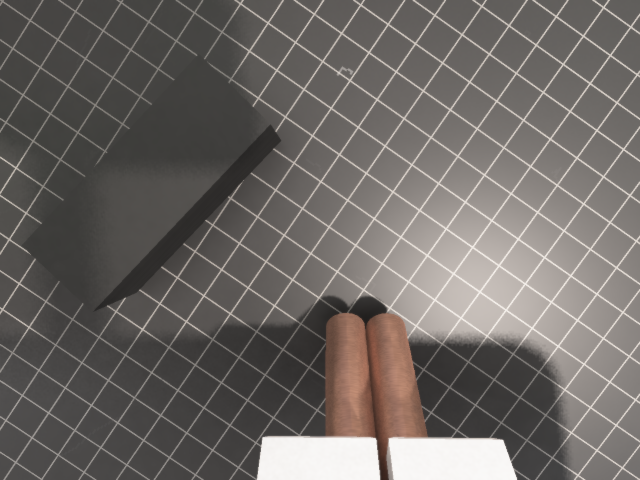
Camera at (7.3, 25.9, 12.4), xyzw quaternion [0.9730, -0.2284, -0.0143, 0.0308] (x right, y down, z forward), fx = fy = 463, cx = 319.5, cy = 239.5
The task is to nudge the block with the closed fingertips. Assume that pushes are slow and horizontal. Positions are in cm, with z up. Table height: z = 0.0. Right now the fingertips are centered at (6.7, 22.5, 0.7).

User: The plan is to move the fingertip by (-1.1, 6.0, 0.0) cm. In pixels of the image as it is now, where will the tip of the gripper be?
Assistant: (220, 144)

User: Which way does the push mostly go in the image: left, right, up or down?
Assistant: up

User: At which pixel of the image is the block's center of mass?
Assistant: (163, 188)

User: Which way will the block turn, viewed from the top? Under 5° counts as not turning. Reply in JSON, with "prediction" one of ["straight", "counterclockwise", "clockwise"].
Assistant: {"prediction": "counterclockwise"}

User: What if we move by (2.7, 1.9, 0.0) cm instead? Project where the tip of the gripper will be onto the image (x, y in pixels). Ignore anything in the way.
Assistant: (426, 224)

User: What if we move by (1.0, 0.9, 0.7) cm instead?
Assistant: (387, 292)
